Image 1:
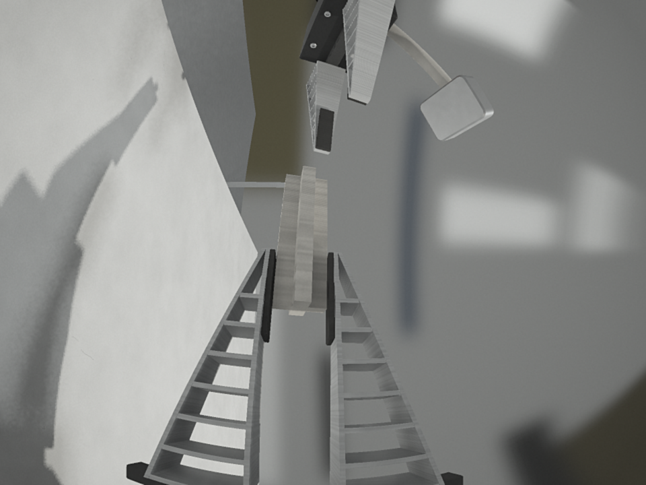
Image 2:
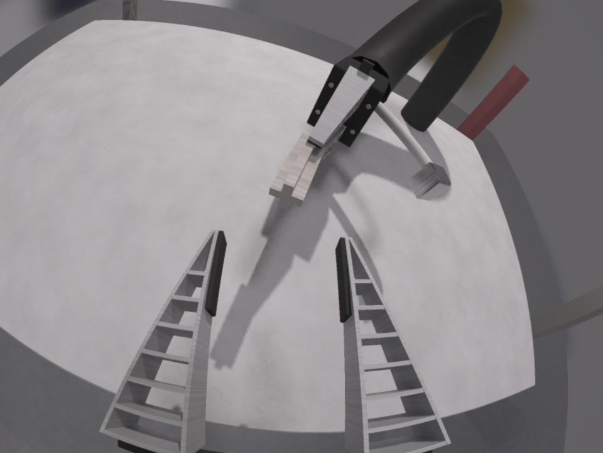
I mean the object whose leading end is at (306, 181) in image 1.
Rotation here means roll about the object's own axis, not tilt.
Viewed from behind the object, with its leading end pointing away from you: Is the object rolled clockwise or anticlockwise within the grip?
Clockwise
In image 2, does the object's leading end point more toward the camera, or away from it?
Toward
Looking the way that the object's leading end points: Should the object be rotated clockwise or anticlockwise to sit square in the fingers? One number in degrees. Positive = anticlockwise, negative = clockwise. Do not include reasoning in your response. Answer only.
7
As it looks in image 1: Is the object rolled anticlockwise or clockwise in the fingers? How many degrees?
Clockwise, 7 degrees
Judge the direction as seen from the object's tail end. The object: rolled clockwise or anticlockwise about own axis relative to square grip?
Clockwise
